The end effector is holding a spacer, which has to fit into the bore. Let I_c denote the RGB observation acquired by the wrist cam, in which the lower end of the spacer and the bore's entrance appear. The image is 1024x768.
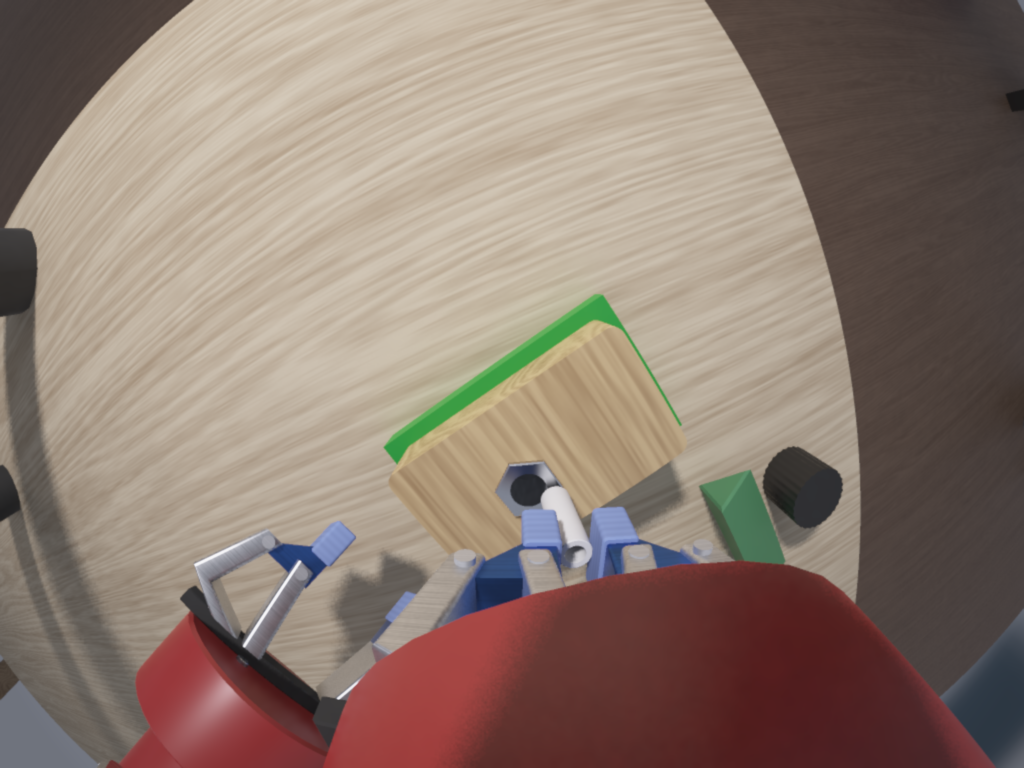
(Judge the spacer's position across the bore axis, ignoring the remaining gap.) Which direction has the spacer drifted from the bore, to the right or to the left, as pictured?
It has drifted to the right.
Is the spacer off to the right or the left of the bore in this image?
The right
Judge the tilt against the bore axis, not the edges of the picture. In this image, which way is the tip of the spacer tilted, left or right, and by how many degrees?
Left, 4 degrees
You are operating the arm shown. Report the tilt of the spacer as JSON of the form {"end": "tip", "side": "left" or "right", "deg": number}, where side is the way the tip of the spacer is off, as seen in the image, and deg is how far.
{"end": "tip", "side": "left", "deg": 4}
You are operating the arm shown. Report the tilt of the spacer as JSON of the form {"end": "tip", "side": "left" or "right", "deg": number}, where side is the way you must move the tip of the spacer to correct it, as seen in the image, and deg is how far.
{"end": "tip", "side": "right", "deg": 4}
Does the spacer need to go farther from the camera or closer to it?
Closer to the camera, by 3 mm.
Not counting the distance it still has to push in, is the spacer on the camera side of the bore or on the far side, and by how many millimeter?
On the far side, 3 mm.
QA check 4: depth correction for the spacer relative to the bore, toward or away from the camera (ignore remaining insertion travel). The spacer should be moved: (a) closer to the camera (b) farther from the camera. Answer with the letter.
a
